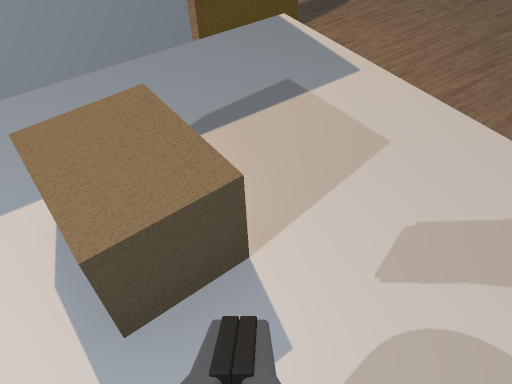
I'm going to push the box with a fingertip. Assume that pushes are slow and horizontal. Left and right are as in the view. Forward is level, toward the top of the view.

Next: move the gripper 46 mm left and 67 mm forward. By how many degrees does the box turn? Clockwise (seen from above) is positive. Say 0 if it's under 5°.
0

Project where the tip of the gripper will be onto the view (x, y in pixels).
(143, 199)

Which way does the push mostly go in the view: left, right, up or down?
up

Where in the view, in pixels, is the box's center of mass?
(134, 198)
